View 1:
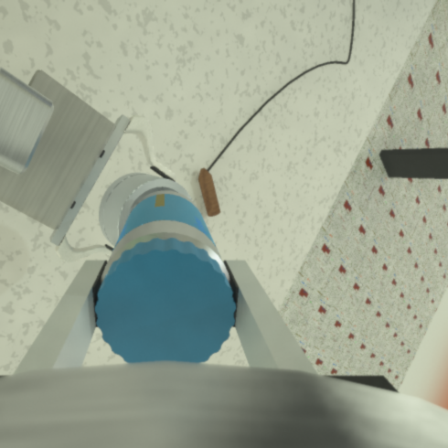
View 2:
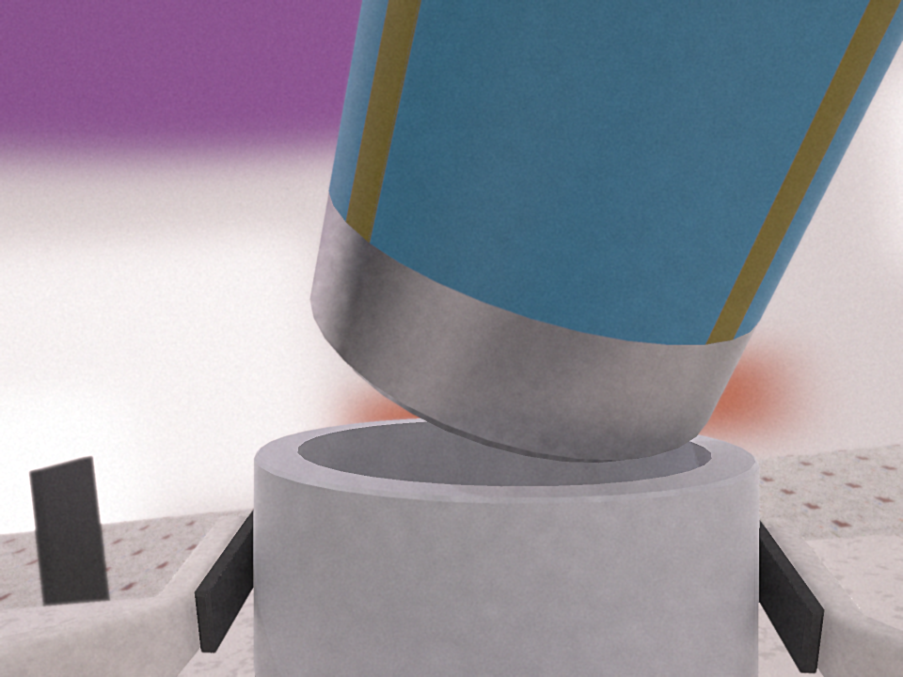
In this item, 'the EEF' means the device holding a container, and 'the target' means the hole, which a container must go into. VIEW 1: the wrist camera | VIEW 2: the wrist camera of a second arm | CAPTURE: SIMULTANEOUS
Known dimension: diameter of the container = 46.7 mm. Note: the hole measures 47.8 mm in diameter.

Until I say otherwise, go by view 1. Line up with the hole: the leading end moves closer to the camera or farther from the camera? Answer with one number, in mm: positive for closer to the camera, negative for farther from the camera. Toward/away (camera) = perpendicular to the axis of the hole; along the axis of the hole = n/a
-2
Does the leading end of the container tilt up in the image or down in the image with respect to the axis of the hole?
Up
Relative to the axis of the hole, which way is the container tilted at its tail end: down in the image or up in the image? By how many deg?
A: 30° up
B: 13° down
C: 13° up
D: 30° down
B
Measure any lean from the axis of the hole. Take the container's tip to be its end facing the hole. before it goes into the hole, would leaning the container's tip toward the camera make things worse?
no
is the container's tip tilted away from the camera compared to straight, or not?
yes
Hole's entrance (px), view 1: x=159, y=224
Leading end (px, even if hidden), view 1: x=165, y=228
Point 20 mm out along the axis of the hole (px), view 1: x=175, y=232
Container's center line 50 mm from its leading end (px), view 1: x=165, y=256
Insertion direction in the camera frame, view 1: [-0.51, -0.36, 0.78]
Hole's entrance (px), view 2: x=500, y=444
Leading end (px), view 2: x=508, y=343
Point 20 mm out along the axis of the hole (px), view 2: x=501, y=277
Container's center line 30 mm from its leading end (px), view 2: x=595, y=81
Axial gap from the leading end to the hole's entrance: 12 mm
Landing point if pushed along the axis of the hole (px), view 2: x=508, y=447
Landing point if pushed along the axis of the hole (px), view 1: x=155, y=224
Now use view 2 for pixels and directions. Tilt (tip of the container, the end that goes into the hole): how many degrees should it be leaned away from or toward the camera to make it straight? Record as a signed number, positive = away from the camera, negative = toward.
-27°
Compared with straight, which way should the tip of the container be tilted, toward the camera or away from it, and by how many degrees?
Toward the camera, 27°
